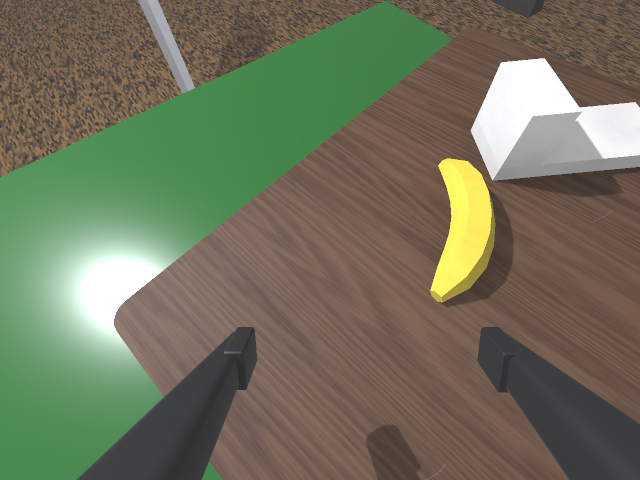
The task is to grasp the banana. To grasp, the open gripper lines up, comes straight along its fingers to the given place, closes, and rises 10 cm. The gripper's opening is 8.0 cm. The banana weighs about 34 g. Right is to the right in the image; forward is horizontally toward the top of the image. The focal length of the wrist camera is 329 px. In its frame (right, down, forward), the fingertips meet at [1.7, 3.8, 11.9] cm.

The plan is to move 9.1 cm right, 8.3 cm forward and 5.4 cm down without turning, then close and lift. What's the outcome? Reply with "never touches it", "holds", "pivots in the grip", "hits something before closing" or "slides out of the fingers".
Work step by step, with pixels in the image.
Open fingertips: [433, 223] and [566, 221]
Their height above the table: 1.2 cm
Way in: clear.
The fingers overlap it by 2.1 cm from their tips.
Width at the pads: 2.5 cm
Once gripped, the pads press on it head-on.
Weight: about 34 g
Center of mass: [465, 220]
The pads can hold that.
Answer: holds

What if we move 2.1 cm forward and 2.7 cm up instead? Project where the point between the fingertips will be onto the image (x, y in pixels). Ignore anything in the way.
[366, 259]

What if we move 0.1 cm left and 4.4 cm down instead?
[357, 364]

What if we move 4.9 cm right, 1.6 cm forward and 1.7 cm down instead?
[475, 313]
